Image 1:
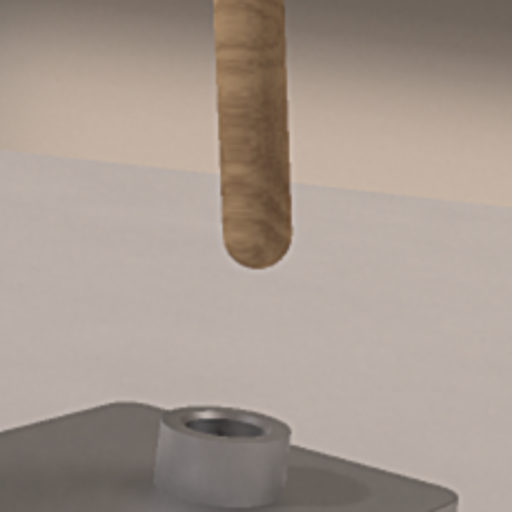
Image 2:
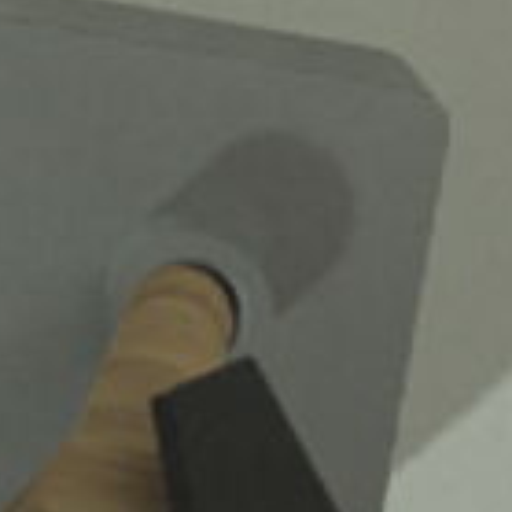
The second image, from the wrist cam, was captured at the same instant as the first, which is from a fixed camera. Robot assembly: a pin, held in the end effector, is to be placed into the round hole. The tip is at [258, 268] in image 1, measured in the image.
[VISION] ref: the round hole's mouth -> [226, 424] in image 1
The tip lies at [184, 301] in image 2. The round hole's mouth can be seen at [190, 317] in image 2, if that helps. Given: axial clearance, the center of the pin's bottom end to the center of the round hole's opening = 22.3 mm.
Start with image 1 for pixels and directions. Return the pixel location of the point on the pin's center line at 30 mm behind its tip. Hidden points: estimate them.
[251, 70]
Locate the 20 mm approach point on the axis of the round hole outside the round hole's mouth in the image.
[241, 292]
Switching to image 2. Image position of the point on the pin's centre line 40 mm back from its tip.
[127, 487]
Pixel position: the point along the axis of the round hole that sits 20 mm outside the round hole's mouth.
[197, 382]
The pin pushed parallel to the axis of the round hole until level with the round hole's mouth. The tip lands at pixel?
[178, 238]
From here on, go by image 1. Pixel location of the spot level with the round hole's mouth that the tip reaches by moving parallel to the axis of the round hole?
[241, 410]
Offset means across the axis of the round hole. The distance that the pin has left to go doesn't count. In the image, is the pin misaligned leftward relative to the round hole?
No
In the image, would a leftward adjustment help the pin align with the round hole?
Yes
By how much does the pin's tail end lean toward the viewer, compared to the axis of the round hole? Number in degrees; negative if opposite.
-1
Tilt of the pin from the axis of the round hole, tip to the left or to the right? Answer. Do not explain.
right
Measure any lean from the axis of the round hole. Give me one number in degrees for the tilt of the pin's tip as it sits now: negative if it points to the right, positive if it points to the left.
-9°
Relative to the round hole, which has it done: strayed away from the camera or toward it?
away
